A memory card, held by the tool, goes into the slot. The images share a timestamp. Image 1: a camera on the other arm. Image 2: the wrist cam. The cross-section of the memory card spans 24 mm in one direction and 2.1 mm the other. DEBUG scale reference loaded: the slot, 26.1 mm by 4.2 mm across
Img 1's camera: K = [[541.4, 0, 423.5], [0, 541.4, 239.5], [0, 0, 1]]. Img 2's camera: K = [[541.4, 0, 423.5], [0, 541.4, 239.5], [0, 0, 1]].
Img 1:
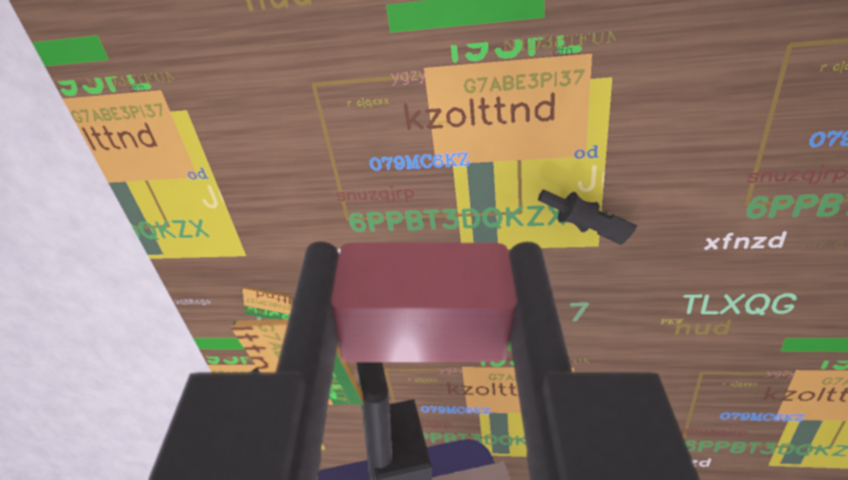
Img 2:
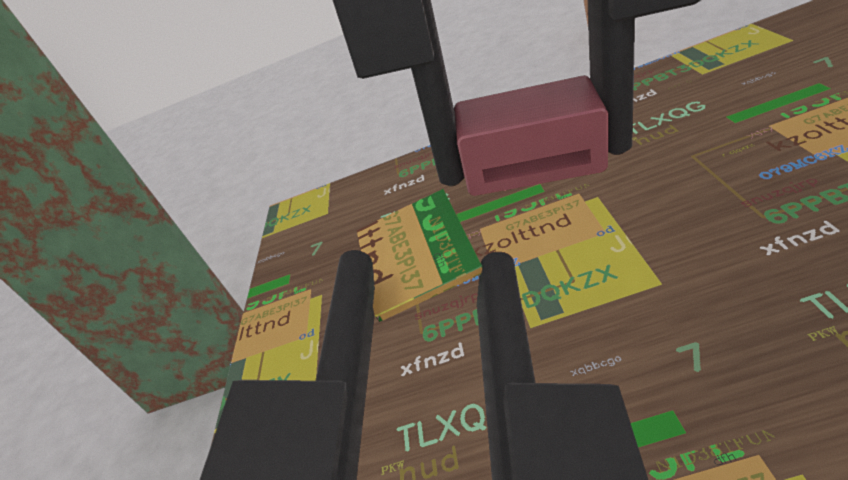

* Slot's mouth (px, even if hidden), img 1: (424, 317)
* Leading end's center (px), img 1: (276, 321)
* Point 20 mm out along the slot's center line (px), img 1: (424, 368)
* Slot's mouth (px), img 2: (536, 166)
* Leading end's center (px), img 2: (401, 212)
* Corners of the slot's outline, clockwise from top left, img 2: (482, 169), (590, 148), (590, 163), (484, 183)
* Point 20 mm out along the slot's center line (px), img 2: (551, 219)
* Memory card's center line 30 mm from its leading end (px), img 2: (427, 288)
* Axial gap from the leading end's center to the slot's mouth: 4.8 mm
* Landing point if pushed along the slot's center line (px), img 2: (401, 200)
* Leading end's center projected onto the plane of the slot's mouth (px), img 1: (272, 308)
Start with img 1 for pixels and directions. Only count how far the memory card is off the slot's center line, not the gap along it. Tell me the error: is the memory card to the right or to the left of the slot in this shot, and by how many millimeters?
To the left, 33.3 millimeters
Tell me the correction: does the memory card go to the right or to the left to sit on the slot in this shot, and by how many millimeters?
To the right, 33.3 millimeters
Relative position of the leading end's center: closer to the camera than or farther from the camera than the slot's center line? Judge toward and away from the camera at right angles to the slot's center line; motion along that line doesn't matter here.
Farther
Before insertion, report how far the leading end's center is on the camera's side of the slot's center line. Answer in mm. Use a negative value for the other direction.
-9.8
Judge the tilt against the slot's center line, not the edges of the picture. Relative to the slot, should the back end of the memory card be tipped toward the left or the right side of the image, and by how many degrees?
Toward the left side, 12.1 degrees
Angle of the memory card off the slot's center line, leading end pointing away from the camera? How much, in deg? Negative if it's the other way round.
+6.6
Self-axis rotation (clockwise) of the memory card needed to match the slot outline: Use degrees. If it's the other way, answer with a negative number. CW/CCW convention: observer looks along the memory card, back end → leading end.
+9.0
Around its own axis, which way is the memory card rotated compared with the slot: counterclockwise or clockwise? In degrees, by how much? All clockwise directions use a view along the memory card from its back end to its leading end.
Counterclockwise, 9.0°
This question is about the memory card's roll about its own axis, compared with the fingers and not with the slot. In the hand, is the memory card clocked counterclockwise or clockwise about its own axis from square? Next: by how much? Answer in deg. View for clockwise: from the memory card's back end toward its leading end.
Counterclockwise, 23.0°
